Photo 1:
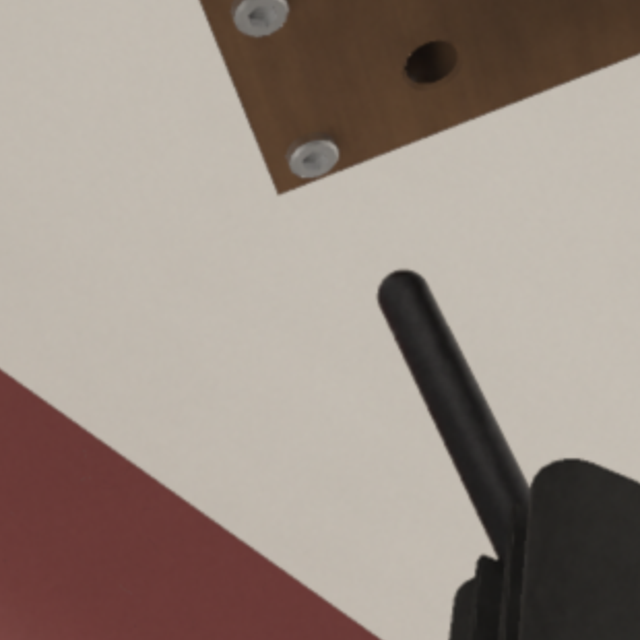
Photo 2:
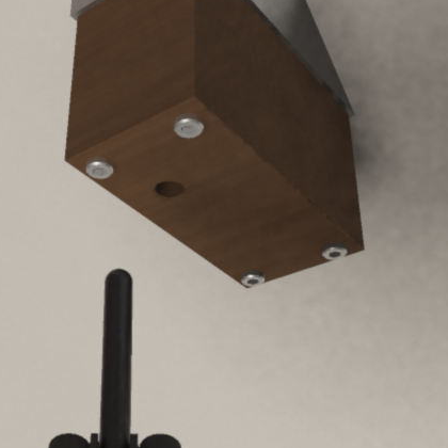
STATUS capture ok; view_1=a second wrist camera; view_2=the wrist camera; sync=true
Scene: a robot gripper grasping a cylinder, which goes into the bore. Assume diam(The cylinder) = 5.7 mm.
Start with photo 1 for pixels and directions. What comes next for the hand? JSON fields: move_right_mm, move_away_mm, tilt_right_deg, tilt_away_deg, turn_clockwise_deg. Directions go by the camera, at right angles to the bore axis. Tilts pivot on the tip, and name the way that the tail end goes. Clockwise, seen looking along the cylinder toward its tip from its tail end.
{"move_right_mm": 14.3, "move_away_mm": 0.2, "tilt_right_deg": -1, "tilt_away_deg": 0, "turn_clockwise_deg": 0}
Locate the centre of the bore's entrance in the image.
(433, 65)
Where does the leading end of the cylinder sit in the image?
(395, 277)
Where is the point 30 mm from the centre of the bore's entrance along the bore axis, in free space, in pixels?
(526, 241)
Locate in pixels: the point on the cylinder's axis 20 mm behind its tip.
(462, 416)
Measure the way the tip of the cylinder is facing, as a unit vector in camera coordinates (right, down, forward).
[-0.42, -0.65, 0.63]
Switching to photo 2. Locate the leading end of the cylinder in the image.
(119, 270)
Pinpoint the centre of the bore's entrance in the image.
(169, 191)
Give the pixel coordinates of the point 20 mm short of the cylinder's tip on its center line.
(116, 363)
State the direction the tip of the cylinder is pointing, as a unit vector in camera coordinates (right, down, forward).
[0.01, -0.87, 0.49]
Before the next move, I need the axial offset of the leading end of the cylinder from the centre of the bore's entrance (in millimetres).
26.6
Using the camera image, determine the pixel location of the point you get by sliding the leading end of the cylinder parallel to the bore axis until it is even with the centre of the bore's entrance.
(124, 163)
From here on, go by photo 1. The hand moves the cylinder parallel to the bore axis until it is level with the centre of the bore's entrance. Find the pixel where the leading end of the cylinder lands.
(322, 116)
